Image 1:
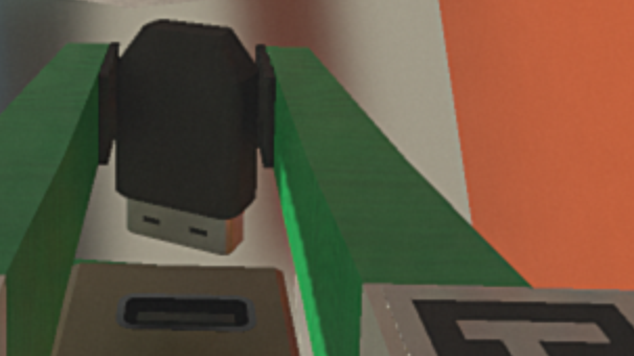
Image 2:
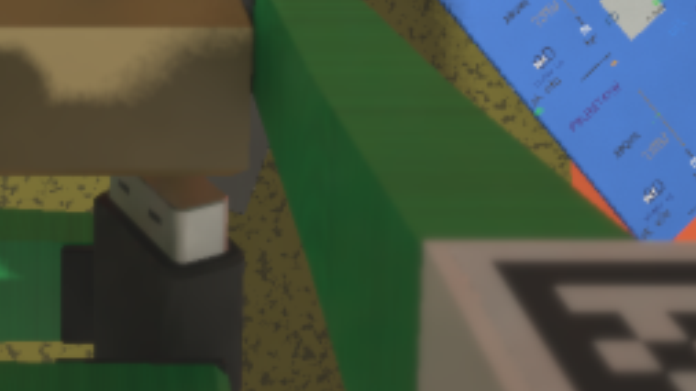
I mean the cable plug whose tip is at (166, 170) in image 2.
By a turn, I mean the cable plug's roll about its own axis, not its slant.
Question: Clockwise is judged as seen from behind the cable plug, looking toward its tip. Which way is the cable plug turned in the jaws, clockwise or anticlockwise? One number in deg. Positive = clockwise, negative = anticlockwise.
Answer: 25

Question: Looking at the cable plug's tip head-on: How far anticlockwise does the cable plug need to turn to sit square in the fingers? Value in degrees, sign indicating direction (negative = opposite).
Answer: -25
